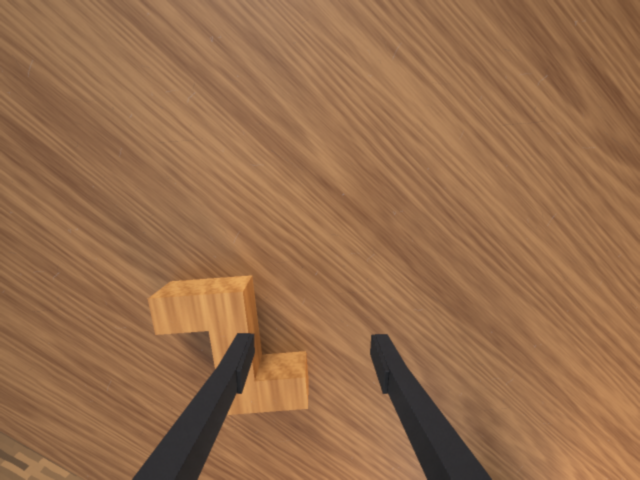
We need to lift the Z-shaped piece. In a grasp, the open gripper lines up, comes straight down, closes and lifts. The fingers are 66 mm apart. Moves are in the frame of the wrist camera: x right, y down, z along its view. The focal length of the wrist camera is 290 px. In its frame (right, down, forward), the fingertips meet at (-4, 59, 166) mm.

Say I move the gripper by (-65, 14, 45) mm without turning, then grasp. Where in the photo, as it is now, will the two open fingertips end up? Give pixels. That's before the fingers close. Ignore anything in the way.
(179, 339) and (271, 340)

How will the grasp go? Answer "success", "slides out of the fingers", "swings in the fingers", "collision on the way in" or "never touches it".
success

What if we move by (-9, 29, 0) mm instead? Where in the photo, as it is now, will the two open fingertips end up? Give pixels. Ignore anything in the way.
(238, 393) and (354, 393)

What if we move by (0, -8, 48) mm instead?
(269, 309) and (359, 310)
